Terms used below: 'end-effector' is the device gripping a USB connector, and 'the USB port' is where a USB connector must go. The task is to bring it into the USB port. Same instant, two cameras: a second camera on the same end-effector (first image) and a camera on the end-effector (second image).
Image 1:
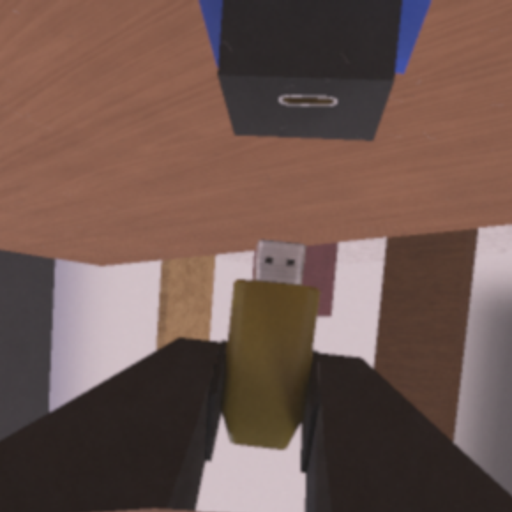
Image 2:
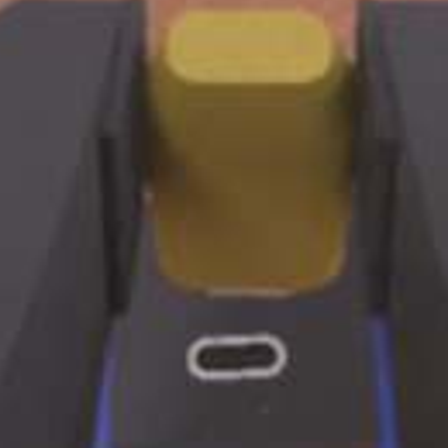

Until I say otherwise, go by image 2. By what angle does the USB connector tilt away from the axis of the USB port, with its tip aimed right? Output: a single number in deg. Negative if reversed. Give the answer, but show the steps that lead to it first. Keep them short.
Tip at (250, 282)
30 mm back along its center line: (249, 91)
If it were straight, that would be at (232, 112)
The difference has a component of 19.5 px right
At about 15.16 px/mm, that's 19.5 / 15.16 = 1.3 mm
Its rear end leans asin(1.3 / 30) = 2° that way, so its tip points left
So: -2
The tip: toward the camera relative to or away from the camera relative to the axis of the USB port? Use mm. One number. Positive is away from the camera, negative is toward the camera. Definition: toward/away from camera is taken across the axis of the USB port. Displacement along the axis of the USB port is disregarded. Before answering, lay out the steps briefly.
Image 2: tip at (250, 282), USB port at (236, 357)
Image 1: tip at (282, 242), USB port at (307, 100)
Let g be the gap along the axis, d the offset away from image 2's camera, and s the offset to the right in image 2
s ≈ 2.2 mm
In image 2 it looks 5.9 mm out along the axis: 0.31 g + 0.95 d - 0.03 s = 5.9
In image 1 it looks 21.5 mm out along the axis: 0.93 g + 0.36 d + 0.04 s = 21.5
Solving: g = 23.6 mm, d = -1.4 mm
So: -1.4
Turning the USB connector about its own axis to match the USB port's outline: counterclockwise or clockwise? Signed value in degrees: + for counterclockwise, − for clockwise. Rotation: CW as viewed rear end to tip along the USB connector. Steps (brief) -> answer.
Across its tip, its midline runs from (202, 282) to (298, 283)
Matched to the USB port, that would run from (202, 284) to (298, 281)
So it's rolled about 3° clockwise
So: 3
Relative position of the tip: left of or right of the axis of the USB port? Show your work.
Tip at (250, 282), USB port at (236, 357)
Gap along the axis ≈ 23.6 mm
Pushed straight in, it lands at (259, 369)
Its miss has a component of 21.5 px right
Scale that way ≈ 9.79 px/mm
Offset = 21.5 / 9.79 = 2.2 mm
So: Right
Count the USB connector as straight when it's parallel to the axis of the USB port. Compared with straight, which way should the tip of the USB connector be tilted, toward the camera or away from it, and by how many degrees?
Away from the camera, 3°
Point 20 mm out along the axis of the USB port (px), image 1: (297, 223)
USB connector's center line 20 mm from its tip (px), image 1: (268, 359)
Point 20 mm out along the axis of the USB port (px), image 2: (225, 284)
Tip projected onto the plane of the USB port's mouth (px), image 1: (294, 96)
